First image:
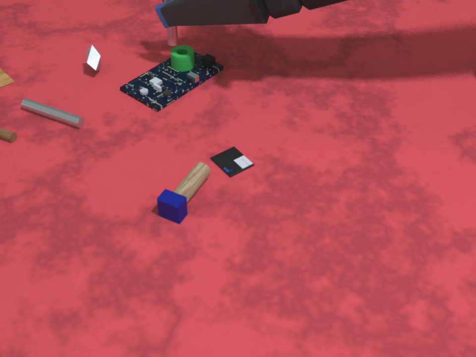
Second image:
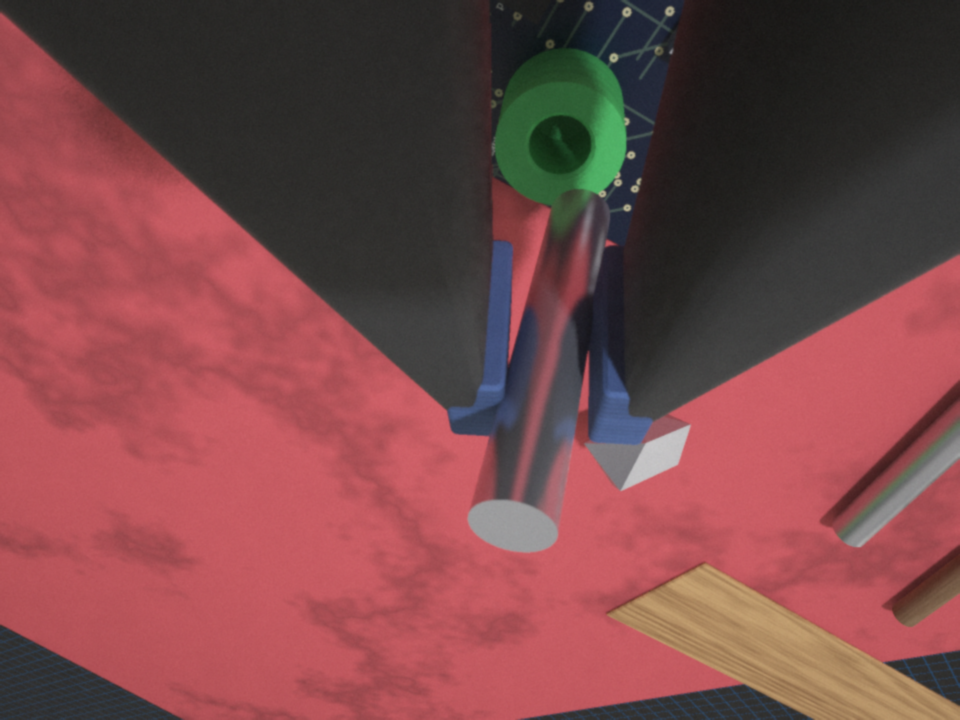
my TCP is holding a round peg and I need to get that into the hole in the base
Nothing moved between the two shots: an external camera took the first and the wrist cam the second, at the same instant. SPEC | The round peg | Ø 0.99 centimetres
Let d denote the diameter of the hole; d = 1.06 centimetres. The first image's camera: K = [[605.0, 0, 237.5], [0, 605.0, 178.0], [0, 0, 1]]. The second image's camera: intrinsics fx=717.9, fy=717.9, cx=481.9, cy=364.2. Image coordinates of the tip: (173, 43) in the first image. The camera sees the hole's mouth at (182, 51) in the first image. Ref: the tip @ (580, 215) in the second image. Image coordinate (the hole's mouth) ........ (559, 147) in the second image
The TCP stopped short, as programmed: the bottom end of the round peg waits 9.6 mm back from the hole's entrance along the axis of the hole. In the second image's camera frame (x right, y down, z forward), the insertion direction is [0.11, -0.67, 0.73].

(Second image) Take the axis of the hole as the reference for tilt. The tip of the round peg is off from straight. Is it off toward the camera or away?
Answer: toward
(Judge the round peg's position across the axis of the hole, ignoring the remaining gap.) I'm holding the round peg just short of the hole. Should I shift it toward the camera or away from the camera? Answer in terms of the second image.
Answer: I should shift it toward the camera.
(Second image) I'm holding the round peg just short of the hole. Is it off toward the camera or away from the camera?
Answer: It's off away from the camera.
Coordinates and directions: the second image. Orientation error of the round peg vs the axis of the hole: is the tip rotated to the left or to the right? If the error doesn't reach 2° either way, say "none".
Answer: Right
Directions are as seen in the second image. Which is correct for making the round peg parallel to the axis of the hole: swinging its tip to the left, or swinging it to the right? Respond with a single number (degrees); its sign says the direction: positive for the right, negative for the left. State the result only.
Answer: -6
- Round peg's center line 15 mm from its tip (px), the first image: (171, 28)
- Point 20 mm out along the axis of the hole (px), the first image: (181, 32)
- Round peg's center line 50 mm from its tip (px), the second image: (528, 450)
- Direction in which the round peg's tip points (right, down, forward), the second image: [0.21, -0.70, 0.69]
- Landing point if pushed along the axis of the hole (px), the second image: (580, 186)
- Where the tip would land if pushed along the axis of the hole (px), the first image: (173, 52)
